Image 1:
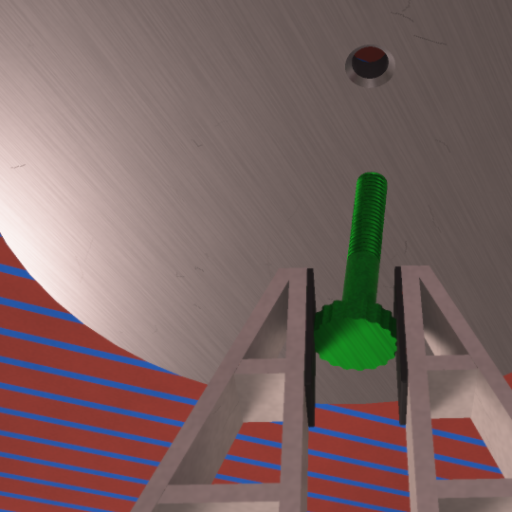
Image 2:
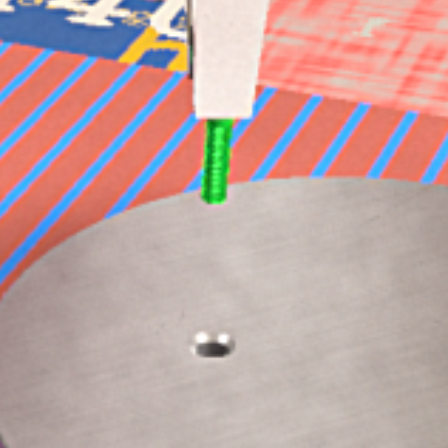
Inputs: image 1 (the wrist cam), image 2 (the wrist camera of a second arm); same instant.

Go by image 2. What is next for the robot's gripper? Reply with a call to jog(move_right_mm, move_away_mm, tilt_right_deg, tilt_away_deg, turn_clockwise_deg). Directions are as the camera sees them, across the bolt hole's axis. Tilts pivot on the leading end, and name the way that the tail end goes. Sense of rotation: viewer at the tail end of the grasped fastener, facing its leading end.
jog(0.5, 0.4, -3, 6, 0)
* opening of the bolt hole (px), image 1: [370, 66]
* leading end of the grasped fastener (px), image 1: [372, 182]
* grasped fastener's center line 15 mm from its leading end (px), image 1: [362, 272]
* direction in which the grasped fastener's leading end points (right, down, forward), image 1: [0.09, -0.79, 0.60]
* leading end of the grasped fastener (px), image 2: [213, 197]
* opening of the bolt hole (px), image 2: [212, 345]
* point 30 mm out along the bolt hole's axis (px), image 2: [217, 169]
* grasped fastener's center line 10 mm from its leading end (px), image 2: [218, 140]
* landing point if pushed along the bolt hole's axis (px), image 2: [209, 346]
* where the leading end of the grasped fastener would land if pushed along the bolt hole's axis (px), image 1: [367, 63]
